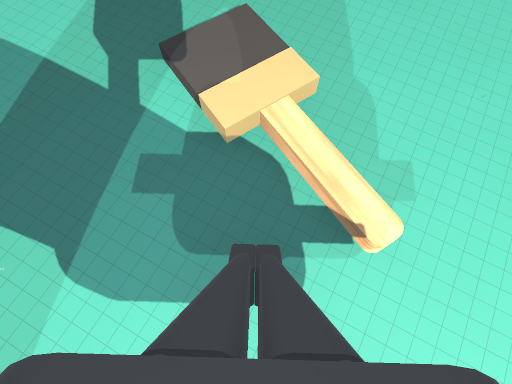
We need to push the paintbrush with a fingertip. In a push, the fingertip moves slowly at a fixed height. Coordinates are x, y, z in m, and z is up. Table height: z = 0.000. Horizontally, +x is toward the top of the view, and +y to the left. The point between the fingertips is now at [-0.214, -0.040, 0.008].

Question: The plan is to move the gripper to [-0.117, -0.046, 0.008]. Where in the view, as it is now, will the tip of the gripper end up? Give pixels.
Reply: [265, 85]

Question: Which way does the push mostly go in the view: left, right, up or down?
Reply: up

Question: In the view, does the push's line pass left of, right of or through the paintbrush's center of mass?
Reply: Through it

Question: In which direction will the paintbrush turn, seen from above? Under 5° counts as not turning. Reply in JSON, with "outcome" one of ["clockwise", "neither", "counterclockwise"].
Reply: {"outcome": "neither"}
